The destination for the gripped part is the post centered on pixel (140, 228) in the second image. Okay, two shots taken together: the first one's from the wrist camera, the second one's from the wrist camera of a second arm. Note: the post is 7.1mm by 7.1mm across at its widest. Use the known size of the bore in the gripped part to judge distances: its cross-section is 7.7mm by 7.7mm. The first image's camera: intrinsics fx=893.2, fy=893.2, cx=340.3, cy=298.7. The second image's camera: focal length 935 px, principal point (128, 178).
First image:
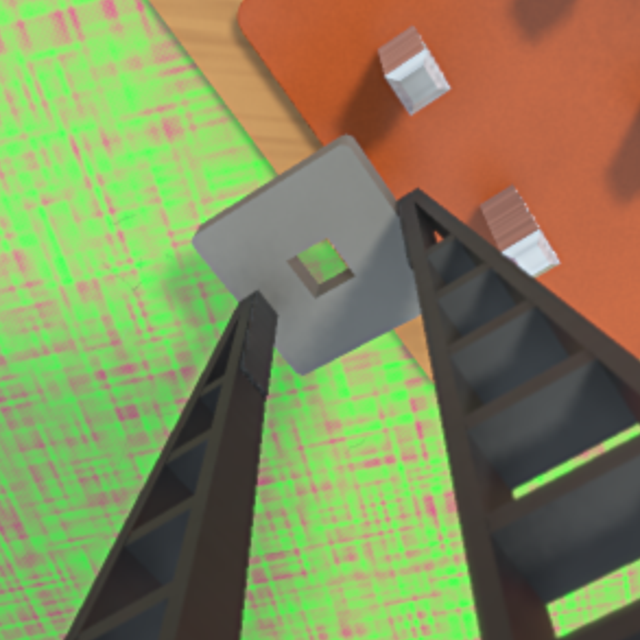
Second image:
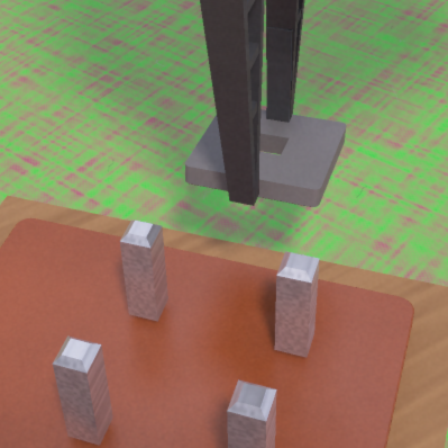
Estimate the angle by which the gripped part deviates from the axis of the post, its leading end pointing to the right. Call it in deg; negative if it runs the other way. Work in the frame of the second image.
-3
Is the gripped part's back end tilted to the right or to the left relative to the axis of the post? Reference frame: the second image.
Right
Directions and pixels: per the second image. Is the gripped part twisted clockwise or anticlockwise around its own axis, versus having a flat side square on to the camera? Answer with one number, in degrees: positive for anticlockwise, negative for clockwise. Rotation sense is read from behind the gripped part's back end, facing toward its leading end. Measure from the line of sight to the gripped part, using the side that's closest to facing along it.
-13
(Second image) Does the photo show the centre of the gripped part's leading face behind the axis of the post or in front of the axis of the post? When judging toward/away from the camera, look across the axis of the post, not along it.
Behind
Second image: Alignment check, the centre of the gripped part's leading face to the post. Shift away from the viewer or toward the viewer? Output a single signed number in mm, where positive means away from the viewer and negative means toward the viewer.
-18
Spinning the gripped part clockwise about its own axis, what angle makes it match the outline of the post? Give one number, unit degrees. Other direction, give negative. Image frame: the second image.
0
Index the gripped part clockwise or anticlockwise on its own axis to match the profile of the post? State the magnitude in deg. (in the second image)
0°
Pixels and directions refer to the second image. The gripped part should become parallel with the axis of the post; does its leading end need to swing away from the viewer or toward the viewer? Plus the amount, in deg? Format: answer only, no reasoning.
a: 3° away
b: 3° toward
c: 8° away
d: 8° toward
c
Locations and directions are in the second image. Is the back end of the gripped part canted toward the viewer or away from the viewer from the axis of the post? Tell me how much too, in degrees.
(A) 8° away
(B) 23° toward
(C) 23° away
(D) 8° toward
A
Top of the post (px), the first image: (532, 261)
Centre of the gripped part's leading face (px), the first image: (324, 255)
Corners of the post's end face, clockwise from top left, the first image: (514, 258), (537, 244), (550, 264), (527, 278)
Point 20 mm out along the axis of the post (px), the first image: (561, 316)
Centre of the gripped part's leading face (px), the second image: (266, 161)
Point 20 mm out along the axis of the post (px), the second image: (132, 156)
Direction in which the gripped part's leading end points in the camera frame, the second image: [0.03, 0.84, 0.54]
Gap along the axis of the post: 2 mm
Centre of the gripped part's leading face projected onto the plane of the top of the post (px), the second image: (266, 169)
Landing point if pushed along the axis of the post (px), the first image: (324, 249)
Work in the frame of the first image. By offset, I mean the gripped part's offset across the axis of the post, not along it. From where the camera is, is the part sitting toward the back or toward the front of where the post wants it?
front
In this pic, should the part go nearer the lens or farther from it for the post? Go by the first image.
Farther
